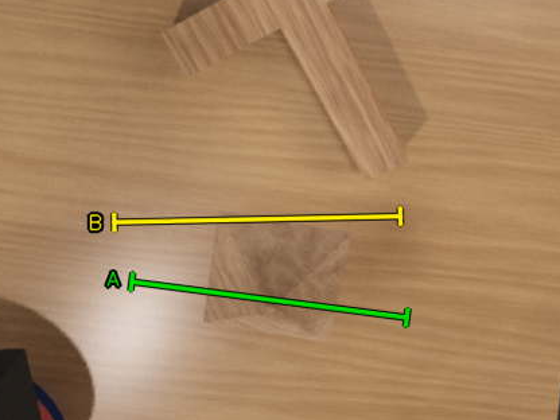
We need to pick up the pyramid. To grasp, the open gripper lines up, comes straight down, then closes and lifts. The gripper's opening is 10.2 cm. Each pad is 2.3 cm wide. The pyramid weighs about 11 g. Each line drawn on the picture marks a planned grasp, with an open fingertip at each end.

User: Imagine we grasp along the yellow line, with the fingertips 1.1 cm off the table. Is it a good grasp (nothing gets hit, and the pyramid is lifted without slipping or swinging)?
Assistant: No
